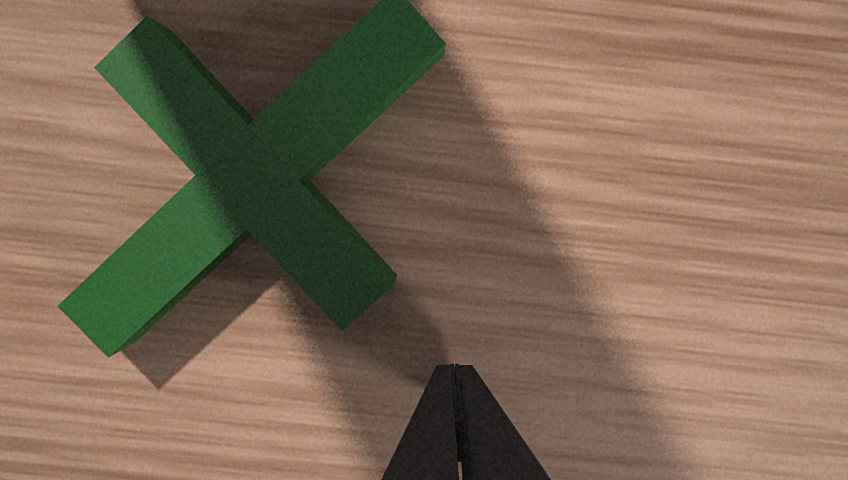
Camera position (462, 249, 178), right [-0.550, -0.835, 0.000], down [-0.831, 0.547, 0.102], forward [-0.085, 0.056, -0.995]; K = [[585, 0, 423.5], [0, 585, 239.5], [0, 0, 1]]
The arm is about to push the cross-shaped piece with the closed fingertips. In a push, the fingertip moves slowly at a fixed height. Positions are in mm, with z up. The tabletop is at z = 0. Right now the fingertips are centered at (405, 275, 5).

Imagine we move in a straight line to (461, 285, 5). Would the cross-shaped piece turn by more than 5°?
No.

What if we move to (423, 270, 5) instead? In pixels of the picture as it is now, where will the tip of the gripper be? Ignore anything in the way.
(437, 324)

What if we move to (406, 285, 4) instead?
(425, 397)

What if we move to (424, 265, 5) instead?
(448, 312)

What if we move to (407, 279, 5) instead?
(442, 384)
